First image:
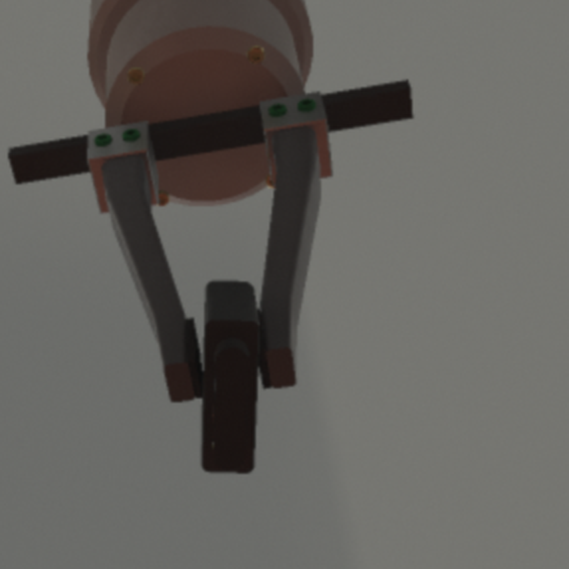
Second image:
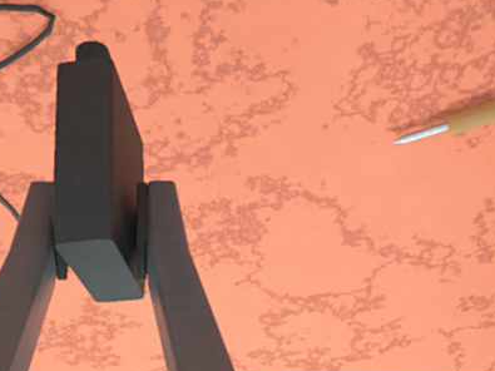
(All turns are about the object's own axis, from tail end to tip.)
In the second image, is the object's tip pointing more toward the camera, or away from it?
Away
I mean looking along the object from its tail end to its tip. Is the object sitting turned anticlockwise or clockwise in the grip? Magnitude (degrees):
Anticlockwise, 10.7 deg
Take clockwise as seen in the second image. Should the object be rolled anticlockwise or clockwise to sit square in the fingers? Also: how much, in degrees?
Clockwise, 10.7 deg
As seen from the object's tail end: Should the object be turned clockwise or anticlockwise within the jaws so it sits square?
Clockwise
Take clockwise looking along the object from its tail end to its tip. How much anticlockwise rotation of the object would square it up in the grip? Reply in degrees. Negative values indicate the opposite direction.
-10.7
